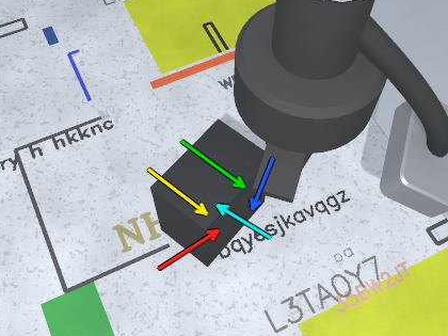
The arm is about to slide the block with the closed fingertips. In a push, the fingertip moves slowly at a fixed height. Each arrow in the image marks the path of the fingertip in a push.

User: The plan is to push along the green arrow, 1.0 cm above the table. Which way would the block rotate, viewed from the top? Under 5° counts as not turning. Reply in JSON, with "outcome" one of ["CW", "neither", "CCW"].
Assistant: {"outcome": "CW"}

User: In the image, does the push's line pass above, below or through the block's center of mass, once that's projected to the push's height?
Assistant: Above it

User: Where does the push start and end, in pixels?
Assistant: From (182, 141) to (243, 186)
